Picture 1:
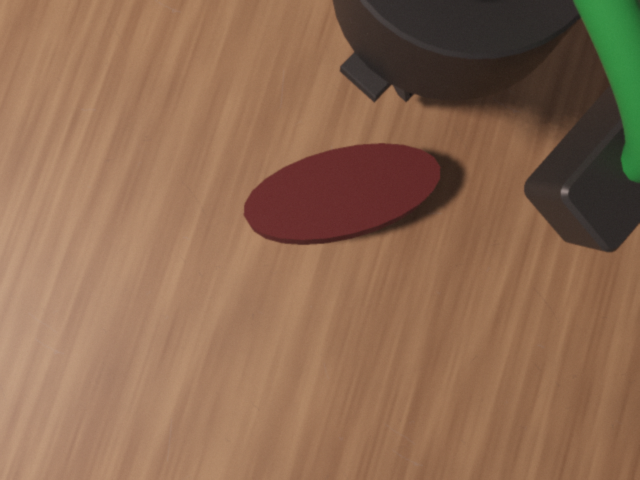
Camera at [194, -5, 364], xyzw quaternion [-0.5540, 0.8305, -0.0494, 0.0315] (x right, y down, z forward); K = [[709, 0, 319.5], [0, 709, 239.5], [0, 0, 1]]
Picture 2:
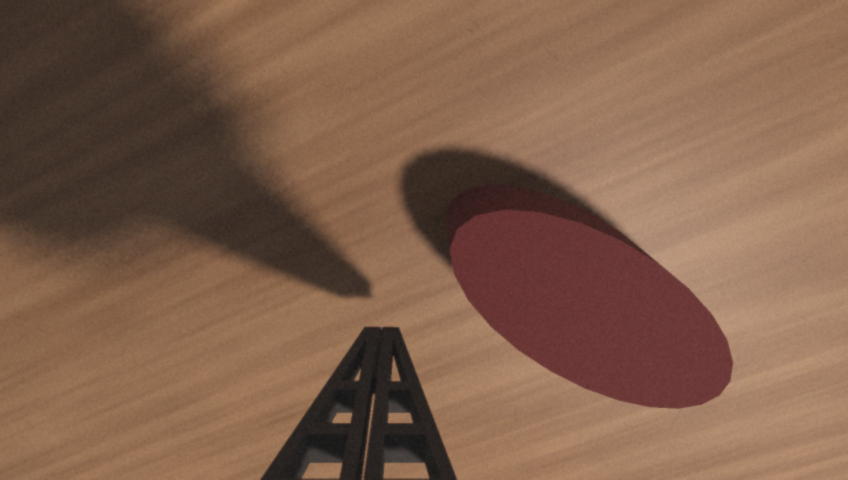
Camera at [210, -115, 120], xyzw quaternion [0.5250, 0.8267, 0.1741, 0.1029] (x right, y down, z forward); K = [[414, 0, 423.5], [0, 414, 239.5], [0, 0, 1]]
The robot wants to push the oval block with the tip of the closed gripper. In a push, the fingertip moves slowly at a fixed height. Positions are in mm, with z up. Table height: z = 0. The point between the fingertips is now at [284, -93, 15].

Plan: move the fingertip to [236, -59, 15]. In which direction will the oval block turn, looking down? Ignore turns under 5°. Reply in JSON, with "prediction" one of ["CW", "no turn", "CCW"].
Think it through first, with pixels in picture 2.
The push goes from [381, 334] to [560, 244].
In picture 2, it goes mostly right.
The center of mass is at [585, 298]. Projected to the push's height, it's at [590, 305].
The push's line passes above the center of mass.
Pushing right, above the center of mass, turns it clockwise.
Answer: {"prediction": "CW"}

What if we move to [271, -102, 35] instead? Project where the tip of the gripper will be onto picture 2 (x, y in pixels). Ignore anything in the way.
[360, 328]

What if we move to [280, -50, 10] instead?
[505, 360]
